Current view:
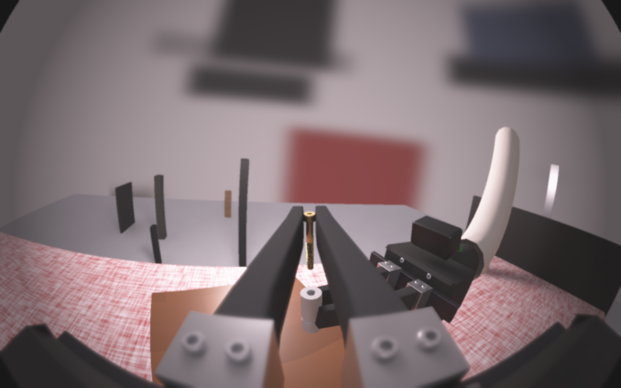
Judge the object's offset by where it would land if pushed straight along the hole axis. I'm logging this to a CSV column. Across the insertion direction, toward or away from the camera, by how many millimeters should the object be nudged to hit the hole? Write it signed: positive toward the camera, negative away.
-4.6
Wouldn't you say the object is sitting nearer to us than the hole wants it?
Yes
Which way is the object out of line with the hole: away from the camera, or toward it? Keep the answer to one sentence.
It is out of line toward the camera.
